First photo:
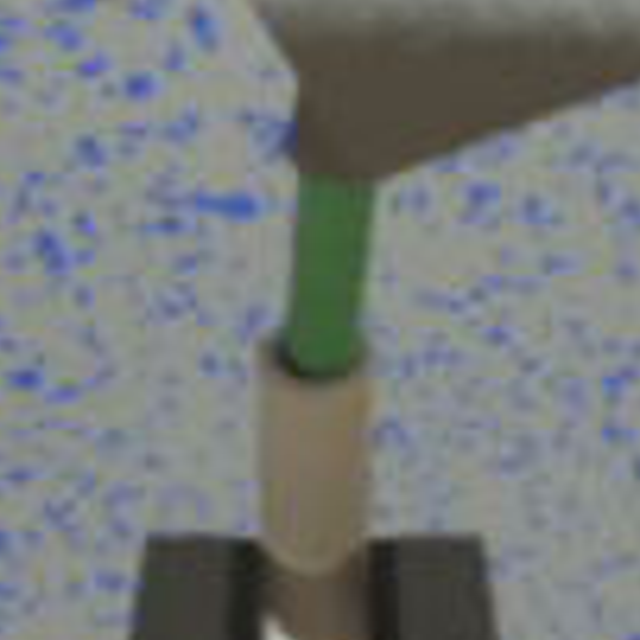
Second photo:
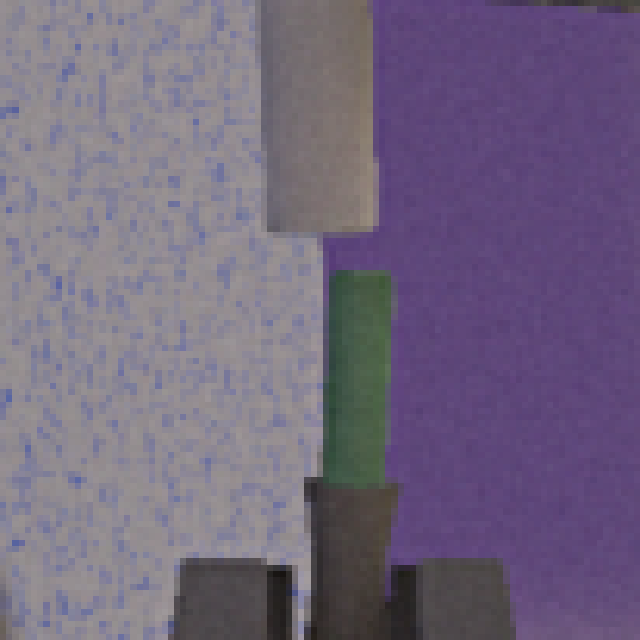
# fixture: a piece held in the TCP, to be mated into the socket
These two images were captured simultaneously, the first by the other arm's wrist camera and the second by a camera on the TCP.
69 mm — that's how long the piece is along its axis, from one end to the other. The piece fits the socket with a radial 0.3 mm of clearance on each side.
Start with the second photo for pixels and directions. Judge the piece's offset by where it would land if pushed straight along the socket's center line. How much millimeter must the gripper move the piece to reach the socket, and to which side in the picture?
3.0 mm to the left
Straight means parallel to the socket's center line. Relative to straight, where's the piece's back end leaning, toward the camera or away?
It's leaning toward the camera.
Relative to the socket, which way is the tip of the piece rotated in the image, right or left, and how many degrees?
Right, 4 degrees
